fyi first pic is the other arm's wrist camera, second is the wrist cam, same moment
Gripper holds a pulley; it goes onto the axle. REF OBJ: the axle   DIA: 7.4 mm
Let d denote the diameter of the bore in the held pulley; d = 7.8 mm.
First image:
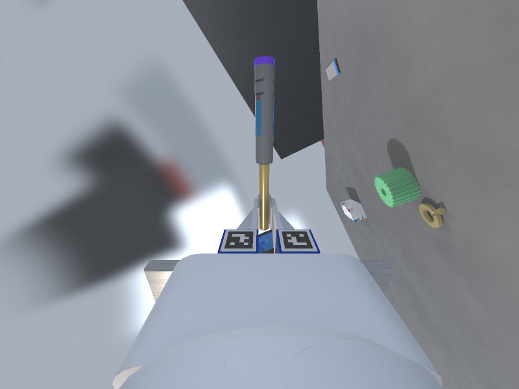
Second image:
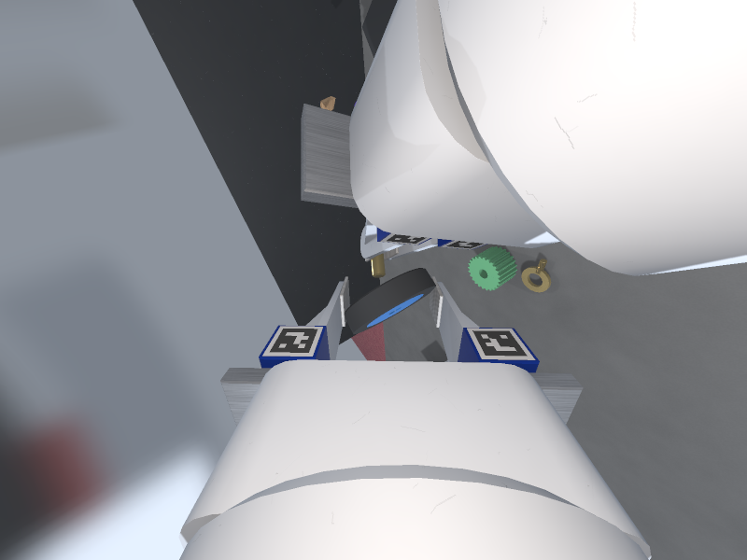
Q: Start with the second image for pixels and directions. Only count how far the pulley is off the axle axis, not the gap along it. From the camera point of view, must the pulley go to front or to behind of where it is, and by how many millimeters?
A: To behind, 3.1 mm
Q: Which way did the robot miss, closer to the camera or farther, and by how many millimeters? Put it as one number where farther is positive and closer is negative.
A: -3.1 mm
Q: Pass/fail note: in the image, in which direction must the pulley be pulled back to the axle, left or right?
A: Left
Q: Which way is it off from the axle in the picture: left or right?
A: Right
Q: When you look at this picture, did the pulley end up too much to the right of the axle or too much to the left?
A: right
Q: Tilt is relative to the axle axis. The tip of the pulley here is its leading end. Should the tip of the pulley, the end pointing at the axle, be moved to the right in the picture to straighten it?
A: Yes
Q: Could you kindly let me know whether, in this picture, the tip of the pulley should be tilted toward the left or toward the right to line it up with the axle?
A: The tip should be tilted toward the right.
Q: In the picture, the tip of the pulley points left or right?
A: left
